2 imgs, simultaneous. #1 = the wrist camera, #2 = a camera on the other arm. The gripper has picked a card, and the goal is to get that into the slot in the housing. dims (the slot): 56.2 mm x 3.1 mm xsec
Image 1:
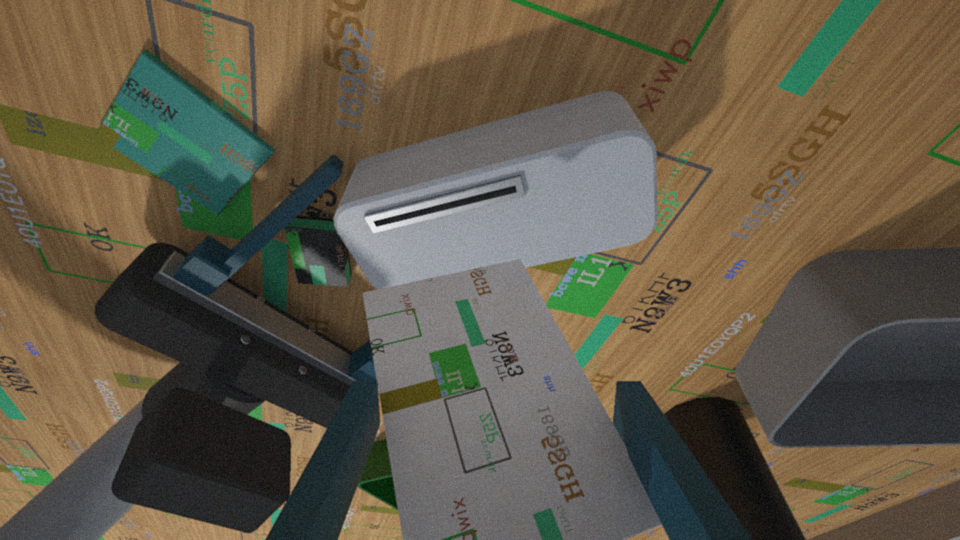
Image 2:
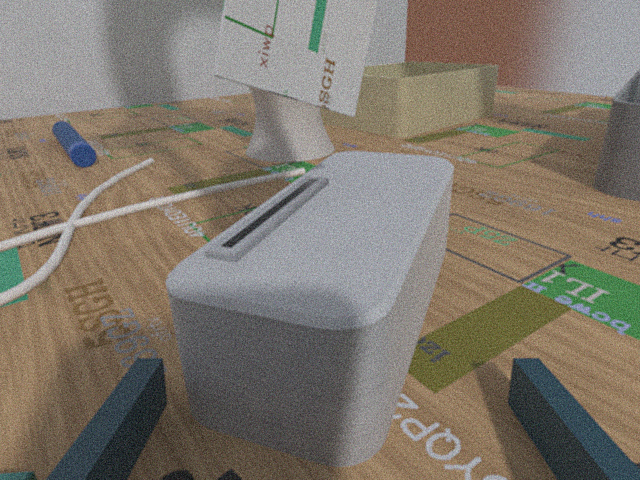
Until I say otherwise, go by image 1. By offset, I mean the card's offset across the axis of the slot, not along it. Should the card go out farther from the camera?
No
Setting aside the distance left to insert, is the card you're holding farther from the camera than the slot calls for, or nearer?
Farther
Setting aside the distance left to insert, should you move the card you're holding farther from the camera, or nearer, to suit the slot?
Nearer
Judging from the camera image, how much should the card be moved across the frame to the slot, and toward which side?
2.9 mm toward the left
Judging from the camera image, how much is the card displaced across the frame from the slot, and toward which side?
2.9 mm toward the right
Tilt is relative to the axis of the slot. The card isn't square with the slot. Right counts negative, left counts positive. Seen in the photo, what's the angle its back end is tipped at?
-18°
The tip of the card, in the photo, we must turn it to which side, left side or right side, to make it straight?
right
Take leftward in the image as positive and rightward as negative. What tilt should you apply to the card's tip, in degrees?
-18°
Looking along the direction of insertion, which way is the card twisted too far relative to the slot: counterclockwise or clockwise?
clockwise
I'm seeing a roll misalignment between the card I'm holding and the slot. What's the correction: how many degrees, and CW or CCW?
16° CCW
